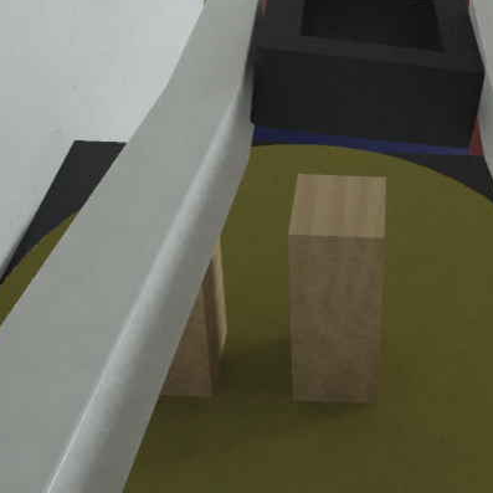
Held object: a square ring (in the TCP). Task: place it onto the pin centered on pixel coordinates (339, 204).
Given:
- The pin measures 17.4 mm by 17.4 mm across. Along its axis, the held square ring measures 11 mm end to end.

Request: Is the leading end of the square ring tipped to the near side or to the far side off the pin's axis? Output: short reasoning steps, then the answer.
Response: Leading end at (360, 88)
10 mm back along its center line: (370, 23)
If it were straight, that would be at (361, 26)
The difference has a component of 3.8 px to the far side
At about 3.56 px/mm, that's 3.8 / 3.56 = 1.1 mm
Its tail end leans asin(1.1 / 10) = 6° that way, so its leading end points to the near side
Answer: near side
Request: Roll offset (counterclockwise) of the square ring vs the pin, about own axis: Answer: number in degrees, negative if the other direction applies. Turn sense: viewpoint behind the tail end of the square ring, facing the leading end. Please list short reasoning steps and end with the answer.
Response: Across its leading end, its midline runs from (259, 76) to (459, 99)
Matched to the pin, that would run from (259, 74) to (460, 101)
So it's rolled about 3° counterclockwise
Answer: 3
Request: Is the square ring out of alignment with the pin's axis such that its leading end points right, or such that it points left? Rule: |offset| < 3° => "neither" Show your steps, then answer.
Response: Leading end at (360, 88)
10 mm back along its center line: (370, 23)
If it were straight, that would be at (361, 26)
The difference has a component of 8.3 px right
At about 7.31 px/mm, that's 8.3 / 7.31 = 1.1 mm
Its tail end leans asin(1.1 / 10) = 6° that way, so its leading end points left
Answer: left
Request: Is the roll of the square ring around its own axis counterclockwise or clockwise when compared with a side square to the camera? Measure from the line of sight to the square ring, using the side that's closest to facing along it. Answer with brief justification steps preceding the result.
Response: Across its leading end, its midline runs from (259, 76) to (459, 99)
Square to the camera, that would run from (260, 73) to (460, 102)
So it's rolled about 4° counterclockwise
Answer: counterclockwise
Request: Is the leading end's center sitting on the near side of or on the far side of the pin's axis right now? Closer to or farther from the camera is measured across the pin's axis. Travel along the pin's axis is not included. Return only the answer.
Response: near side
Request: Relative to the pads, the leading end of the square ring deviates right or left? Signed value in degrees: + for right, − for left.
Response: -8
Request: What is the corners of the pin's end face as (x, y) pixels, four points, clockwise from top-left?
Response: (298, 173), (386, 177), (384, 238), (288, 234)
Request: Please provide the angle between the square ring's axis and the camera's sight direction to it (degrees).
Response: 63
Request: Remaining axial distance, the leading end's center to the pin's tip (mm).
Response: 43.0 mm
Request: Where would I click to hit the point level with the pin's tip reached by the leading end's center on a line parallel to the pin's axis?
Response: (355, 306)
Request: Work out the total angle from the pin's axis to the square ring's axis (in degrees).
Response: 9
